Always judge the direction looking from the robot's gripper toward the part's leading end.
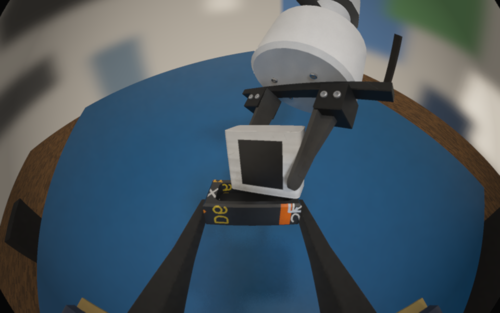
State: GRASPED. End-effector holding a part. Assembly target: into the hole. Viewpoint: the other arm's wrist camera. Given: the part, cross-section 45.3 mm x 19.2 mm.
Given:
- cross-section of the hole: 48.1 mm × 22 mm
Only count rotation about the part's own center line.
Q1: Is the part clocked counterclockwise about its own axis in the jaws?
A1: yes
